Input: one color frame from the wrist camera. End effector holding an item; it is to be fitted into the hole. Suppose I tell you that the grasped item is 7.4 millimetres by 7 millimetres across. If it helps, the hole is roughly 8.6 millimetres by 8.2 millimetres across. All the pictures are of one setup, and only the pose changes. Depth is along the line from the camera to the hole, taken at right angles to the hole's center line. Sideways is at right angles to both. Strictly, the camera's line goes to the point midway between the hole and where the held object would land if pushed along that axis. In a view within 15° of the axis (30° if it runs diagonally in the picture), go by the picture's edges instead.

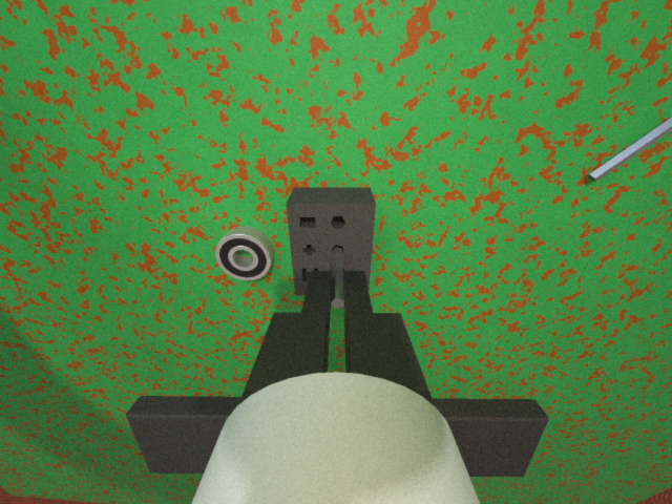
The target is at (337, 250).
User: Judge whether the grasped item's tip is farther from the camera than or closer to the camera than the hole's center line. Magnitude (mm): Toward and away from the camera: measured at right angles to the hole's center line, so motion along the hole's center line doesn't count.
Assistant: 0.0 mm

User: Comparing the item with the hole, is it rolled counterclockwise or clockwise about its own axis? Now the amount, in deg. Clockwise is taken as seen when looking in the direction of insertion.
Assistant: 0°

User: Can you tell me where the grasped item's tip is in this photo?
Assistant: (337, 251)

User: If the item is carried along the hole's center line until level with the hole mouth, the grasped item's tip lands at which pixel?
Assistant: (337, 250)

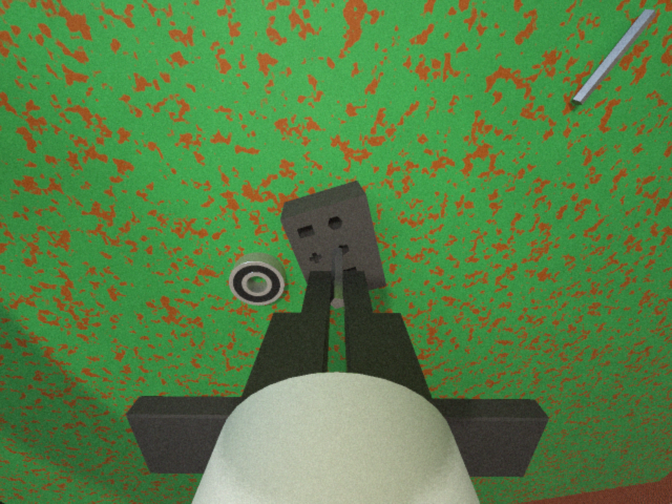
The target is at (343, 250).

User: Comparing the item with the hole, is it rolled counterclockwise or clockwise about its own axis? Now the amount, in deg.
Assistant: 9° clockwise

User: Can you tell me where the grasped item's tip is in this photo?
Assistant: (337, 251)

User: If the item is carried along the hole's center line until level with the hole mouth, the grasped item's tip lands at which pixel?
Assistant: (337, 251)

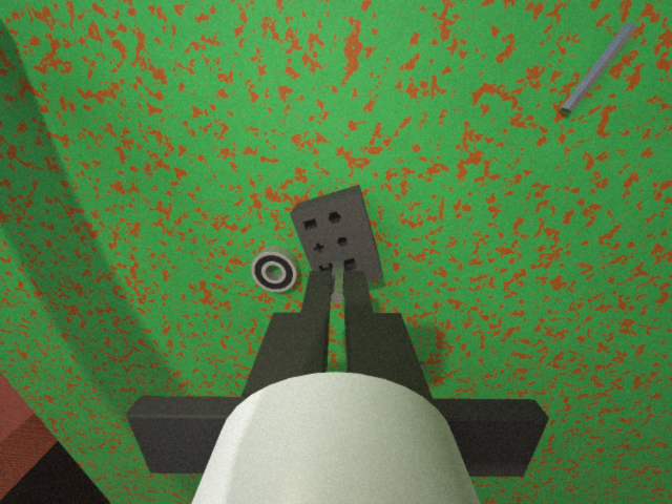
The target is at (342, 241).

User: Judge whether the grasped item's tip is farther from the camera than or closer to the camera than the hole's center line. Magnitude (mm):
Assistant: 1.5 mm closer

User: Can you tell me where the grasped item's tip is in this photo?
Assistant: (339, 256)

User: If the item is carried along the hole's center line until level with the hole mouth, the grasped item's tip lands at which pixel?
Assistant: (341, 240)

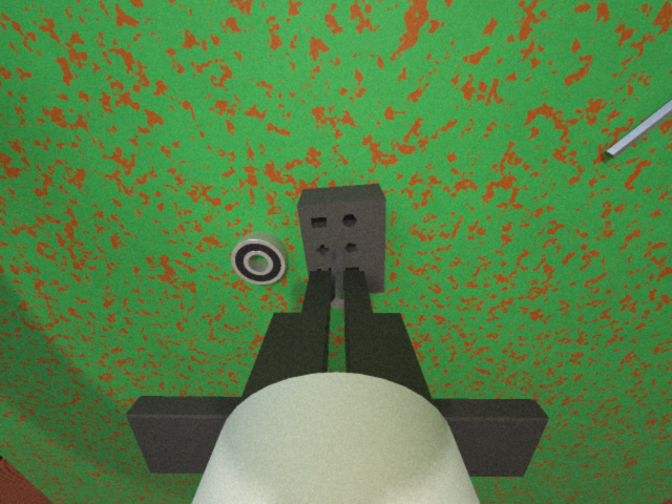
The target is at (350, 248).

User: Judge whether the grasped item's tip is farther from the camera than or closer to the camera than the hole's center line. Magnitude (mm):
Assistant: 0.5 mm farther

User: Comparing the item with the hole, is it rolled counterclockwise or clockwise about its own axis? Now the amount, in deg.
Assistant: 5° clockwise

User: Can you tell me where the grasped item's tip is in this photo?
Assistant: (337, 251)

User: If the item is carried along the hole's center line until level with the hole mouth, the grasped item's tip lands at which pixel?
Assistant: (337, 249)

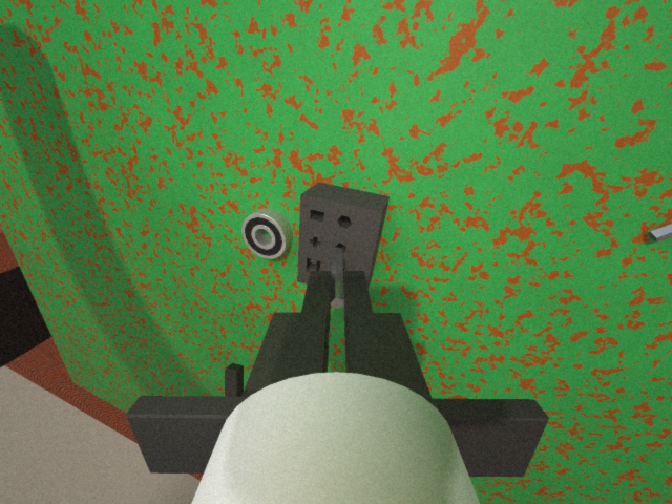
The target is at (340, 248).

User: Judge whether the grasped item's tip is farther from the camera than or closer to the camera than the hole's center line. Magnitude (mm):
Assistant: 2.0 mm closer

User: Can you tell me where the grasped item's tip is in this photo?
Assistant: (337, 251)

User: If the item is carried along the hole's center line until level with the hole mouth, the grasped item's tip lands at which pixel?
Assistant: (341, 246)

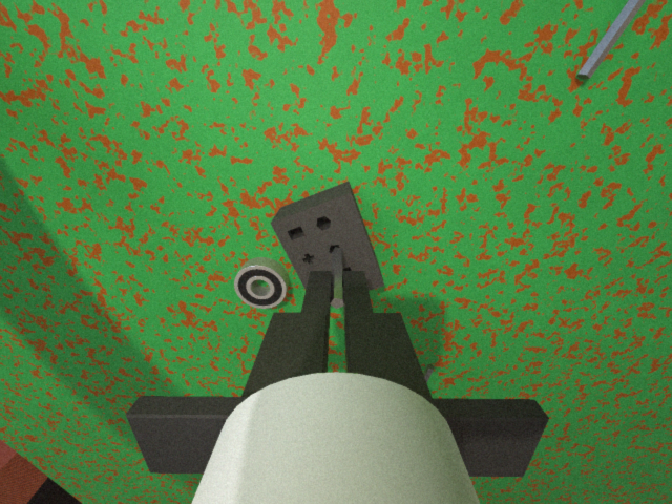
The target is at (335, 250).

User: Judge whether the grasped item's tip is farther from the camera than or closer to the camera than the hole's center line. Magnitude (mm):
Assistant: 0.4 mm farther

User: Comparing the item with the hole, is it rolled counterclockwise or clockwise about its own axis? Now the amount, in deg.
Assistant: 12° clockwise

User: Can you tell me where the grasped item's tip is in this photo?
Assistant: (337, 251)

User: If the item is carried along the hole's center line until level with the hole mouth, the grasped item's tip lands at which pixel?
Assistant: (337, 250)
